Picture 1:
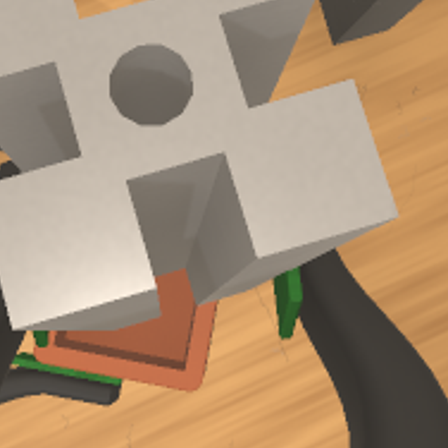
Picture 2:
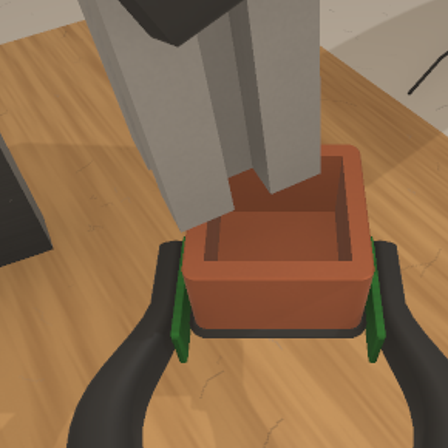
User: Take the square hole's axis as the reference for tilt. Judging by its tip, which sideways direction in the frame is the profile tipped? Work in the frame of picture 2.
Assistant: Right
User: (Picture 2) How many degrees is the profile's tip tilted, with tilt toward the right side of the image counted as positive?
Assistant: 4°
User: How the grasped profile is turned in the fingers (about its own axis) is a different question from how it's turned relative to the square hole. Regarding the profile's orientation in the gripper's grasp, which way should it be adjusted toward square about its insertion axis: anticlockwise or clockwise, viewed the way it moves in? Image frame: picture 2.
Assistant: Clockwise
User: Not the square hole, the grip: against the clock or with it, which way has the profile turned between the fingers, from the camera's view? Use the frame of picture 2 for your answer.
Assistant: against
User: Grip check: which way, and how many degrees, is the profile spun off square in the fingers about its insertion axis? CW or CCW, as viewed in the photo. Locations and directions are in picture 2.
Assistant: CCW 14°
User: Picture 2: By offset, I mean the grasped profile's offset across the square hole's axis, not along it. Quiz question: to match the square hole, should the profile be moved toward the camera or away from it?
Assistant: Toward it
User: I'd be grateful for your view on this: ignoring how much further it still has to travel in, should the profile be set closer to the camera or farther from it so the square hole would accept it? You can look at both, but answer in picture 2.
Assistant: closer
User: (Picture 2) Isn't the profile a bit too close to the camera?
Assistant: No
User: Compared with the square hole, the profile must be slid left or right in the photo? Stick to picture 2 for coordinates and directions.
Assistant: Right
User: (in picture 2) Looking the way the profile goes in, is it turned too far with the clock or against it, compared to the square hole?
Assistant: Against it
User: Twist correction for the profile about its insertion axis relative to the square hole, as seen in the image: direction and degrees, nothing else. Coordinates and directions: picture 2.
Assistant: clockwise 27°
